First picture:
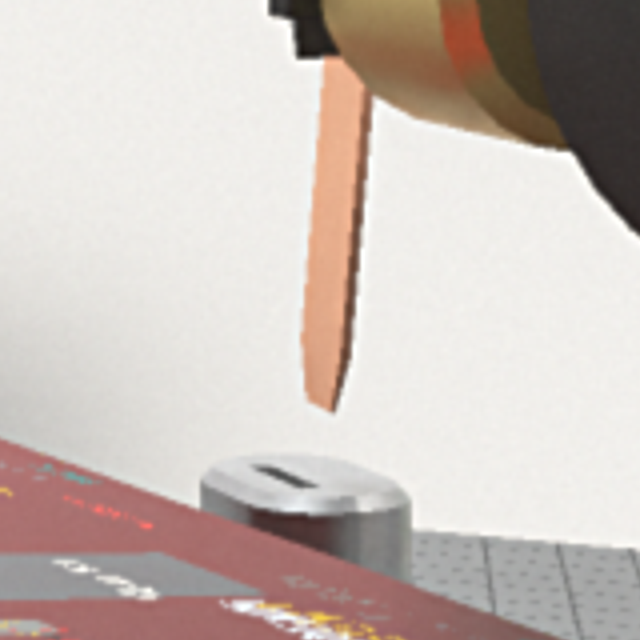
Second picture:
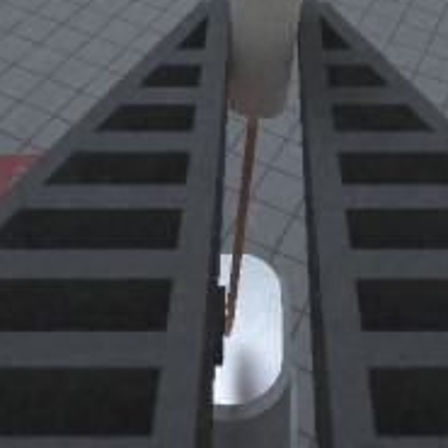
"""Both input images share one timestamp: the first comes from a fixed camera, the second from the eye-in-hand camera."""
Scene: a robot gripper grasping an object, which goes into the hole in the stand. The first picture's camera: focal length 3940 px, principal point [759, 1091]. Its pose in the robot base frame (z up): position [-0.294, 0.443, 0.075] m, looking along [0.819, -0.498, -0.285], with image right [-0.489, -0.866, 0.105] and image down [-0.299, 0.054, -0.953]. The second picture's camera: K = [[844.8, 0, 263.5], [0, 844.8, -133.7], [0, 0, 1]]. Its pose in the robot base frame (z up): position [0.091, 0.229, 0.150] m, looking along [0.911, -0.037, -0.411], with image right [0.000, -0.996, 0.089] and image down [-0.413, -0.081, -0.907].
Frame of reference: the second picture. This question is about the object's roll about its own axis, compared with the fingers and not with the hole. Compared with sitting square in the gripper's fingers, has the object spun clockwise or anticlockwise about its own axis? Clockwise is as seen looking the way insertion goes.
Clockwise
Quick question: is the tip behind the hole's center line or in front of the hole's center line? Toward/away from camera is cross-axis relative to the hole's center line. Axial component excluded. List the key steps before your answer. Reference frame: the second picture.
The second picture: tip at [230, 312], hole at [216, 324]
The first picture: tip at [320, 407], hole at [284, 477]
Let g be the gap along the axis, d the offset away from the second picture's camera, and s the offset to the right in the second picture
s ≈ 2.8 mm
In the second picture it looks 1.8 mm out along the axis: 0.61 g + 0.8 d - 0.01 s = 1.8
In the first picture it looks 9.4 mm out along the axis: 0.98 g + 0.16 d + 0.08 s = 9.4
Solving: g = 10.3 mm, d = -5.5 mm
Final answer: In front
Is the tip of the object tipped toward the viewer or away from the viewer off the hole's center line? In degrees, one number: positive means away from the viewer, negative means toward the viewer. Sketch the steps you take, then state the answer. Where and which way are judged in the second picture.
Tip at [230, 312]
50 mm back along its center line: [254, 109]
If it were straight, that would be at [225, 106]
The difference has a component of 3.0 px toward the viewer
At about 4.01 px/mm, that's 3.0 / 4.01 = 0.7 mm
Its tail end leans asin(0.7 / 50) = 1° that way, so its tip points away from the viewer
Final answer: 1
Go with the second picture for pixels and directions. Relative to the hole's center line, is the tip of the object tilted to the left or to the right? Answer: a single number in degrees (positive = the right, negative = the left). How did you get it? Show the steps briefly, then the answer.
Tip at [230, 312]
50 mm back along its center line: [254, 109]
If it were straight, that would be at [225, 106]
The difference has a component of 28.7 px to the right
At about 5.96 px/mm, that's 28.7 / 5.96 = 4.8 mm
Its tail end leans asin(4.8 / 50) = 6° that way, so its tip points to the left
Final answer: -6
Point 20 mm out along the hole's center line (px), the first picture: [283, 330]
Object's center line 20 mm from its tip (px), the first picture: [333, 258]
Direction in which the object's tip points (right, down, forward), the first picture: [-0.12, 0.95, 0.29]
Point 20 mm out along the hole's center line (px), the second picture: [214, 253]
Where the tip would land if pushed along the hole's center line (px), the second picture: [231, 348]
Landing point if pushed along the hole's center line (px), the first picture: [321, 482]
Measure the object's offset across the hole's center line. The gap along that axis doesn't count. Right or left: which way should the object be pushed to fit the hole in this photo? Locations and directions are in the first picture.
It should be pushed to the left.
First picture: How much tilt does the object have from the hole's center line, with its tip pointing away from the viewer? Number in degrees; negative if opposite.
-2
